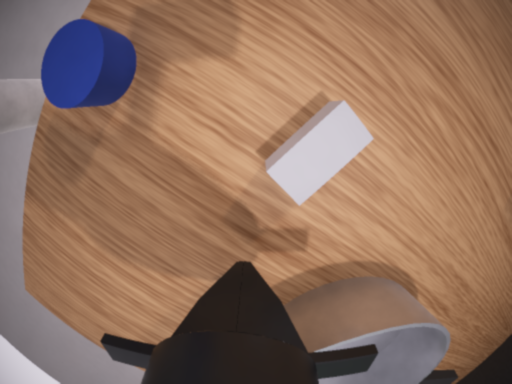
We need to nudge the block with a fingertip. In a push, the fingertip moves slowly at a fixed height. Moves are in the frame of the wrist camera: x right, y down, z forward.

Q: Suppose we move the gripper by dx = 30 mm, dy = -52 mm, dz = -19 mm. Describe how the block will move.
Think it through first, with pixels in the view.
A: The push goes from (243, 263) to (297, 179).
In the view, it goes mostly up.
The center of mass is at (316, 149).
The push's line passes through the center of mass.
Pushing up, through the center of mass, slides it with almost no turn.
Answer: It slides along with almost no turn.
